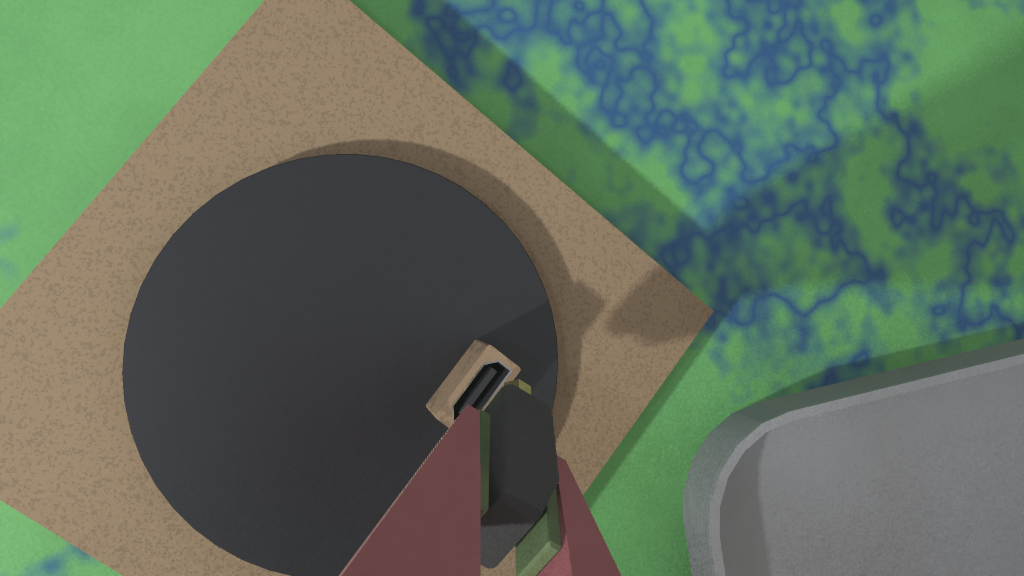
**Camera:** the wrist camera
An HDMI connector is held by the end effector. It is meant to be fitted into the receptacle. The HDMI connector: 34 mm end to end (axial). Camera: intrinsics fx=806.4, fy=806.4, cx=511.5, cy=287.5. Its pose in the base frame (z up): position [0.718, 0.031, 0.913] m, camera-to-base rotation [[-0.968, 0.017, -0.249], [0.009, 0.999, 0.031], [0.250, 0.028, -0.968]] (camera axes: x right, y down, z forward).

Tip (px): x=499, y=406
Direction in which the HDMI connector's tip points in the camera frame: [-0.01, -0.41, 0.91]
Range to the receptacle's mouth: 16.2 cm
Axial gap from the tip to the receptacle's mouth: 10.0 mm
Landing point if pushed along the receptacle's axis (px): x=487, y=397

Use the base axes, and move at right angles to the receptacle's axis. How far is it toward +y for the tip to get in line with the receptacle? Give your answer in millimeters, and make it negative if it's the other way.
-1.1

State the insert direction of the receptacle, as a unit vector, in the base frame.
[0.00, 0.00, -1.00]

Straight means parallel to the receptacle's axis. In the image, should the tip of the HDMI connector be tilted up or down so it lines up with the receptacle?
down

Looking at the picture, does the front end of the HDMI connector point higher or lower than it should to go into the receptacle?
higher

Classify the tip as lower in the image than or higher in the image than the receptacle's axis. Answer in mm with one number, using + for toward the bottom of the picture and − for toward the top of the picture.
1.1

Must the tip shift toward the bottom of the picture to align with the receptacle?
No

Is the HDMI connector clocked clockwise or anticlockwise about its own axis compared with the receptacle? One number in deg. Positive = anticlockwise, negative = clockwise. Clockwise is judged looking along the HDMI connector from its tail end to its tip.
7

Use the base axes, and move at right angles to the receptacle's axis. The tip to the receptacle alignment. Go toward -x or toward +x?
+x

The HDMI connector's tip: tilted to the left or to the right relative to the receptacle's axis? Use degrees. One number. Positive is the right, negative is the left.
13

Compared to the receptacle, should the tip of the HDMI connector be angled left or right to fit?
Left.

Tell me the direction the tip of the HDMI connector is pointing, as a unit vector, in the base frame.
[-0.22, -0.38, -0.90]

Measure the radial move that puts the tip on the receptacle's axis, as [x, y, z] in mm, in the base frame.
[1.8, -1.1, 0.0]

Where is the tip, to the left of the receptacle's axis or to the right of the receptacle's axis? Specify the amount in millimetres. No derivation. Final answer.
1.8 mm right

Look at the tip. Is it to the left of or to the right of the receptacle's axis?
Right
